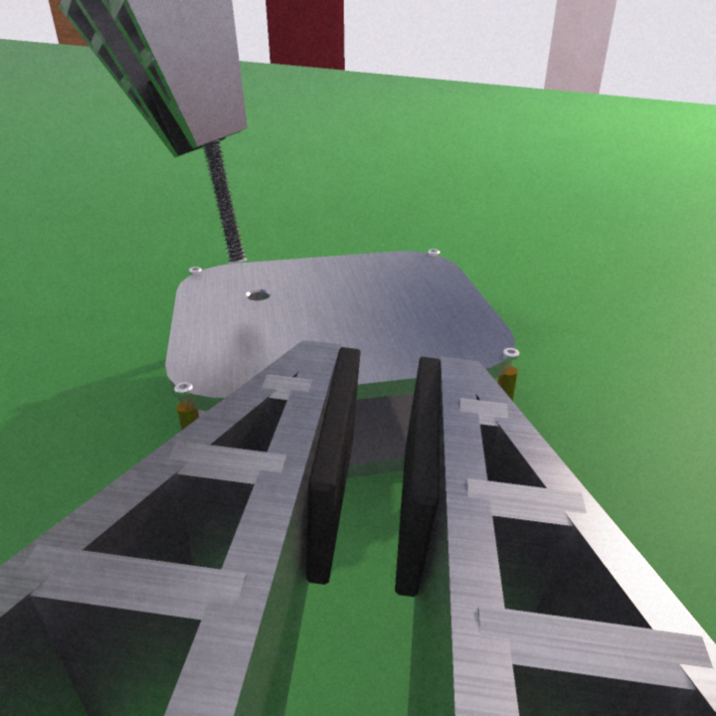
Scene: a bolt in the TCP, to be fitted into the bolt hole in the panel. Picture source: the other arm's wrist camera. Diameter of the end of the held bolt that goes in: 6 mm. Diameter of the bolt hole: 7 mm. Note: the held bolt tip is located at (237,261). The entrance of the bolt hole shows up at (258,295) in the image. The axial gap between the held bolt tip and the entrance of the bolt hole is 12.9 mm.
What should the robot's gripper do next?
Tilt the bolt's rear end 6.2° right and 17.7° closer to the camera, pivoting on its bottom. Move the bolt 5.2 mm right and 2.4 mm farther from the camera. Then slide it straight in.
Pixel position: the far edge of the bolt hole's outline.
(257,290)
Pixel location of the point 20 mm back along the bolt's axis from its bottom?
(222,195)
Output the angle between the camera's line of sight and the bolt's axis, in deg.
85.2
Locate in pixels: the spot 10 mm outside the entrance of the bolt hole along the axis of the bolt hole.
(255,266)
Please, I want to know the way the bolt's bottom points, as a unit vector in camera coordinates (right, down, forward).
[0.17, 0.95, 0.27]
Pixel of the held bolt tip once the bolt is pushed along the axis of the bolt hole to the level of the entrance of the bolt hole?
(242,299)
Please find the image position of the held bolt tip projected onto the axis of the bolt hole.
(254,257)
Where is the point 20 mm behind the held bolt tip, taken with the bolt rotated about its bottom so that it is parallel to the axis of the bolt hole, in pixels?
(230,197)
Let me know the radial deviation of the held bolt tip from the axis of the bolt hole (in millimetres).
5.7
